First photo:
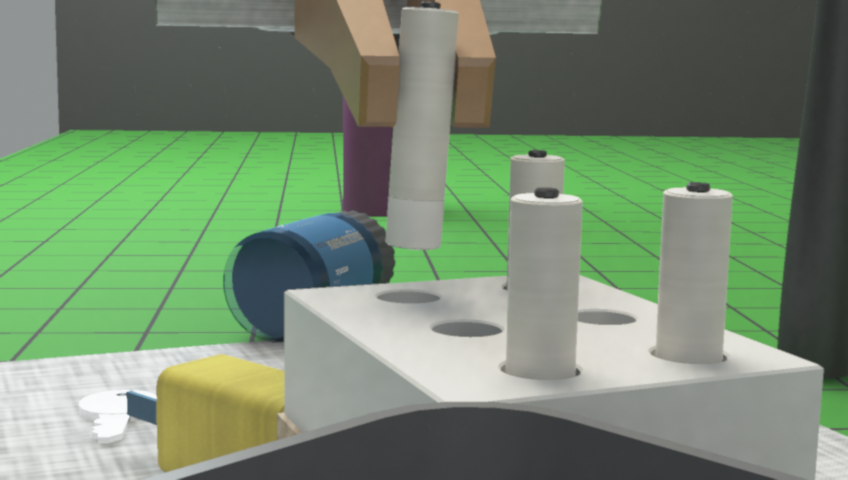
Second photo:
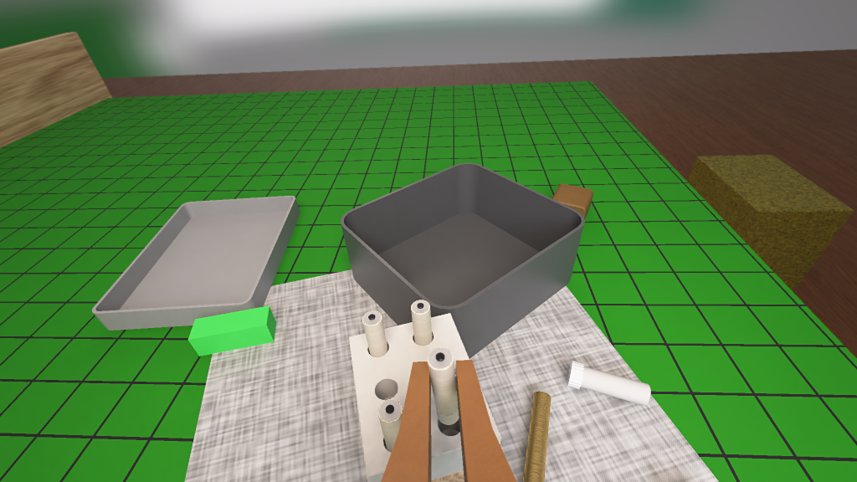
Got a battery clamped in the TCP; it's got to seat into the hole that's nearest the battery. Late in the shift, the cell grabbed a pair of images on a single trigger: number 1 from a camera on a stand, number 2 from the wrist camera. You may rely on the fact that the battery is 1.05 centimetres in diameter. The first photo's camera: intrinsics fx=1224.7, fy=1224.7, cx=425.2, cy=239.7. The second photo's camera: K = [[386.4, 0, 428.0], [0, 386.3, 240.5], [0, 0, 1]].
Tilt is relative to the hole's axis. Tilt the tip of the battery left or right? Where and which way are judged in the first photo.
Right
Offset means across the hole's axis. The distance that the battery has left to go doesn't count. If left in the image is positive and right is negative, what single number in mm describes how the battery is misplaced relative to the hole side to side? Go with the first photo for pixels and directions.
-0.7 mm
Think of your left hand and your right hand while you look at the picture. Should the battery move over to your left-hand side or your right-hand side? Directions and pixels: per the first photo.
It should move over to the left-hand side.
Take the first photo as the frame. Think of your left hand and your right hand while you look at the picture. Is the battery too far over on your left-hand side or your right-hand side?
It's too far over on the right-hand side.
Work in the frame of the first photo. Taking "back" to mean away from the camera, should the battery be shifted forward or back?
forward
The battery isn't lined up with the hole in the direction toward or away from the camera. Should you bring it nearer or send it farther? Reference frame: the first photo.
Nearer
